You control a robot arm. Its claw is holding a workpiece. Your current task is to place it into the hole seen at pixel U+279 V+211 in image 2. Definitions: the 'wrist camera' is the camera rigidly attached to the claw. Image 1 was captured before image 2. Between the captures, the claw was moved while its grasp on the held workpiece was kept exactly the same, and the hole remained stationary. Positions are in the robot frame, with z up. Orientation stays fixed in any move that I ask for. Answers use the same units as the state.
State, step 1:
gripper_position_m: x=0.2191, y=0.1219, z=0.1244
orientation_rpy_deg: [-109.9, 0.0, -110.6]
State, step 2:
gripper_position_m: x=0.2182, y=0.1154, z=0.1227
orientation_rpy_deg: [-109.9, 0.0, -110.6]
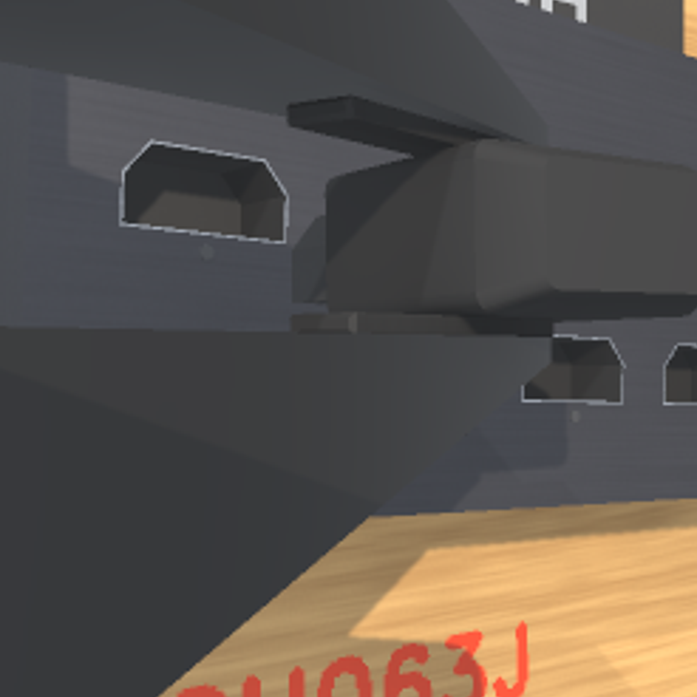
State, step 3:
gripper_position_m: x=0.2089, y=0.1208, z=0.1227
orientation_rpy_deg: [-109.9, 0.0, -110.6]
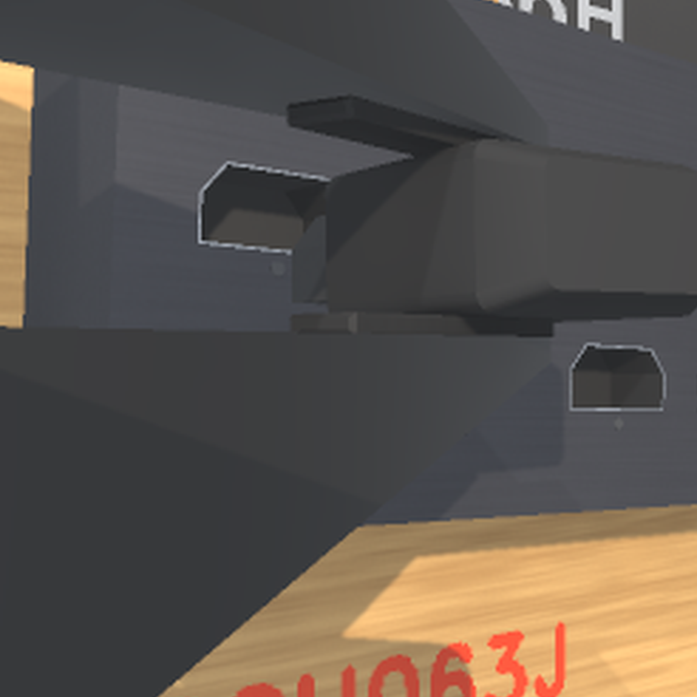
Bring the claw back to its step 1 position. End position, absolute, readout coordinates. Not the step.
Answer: x=0.2191, y=0.1219, z=0.1244
